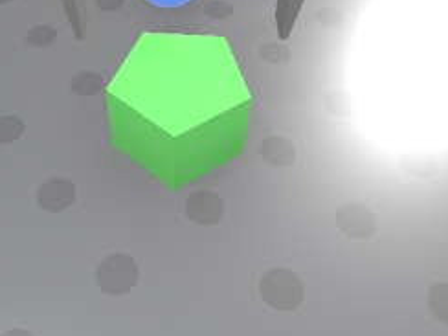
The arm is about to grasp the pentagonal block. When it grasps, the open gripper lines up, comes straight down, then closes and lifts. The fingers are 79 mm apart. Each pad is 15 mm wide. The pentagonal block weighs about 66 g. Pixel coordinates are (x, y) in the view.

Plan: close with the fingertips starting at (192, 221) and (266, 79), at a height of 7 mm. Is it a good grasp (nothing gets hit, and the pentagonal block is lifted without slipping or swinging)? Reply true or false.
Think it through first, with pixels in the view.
Way in: clear.
The fingers overlap it by 29 mm from their tips.
They meet a corner or a slope.
That's too steep for friction to hold.
Answer: false
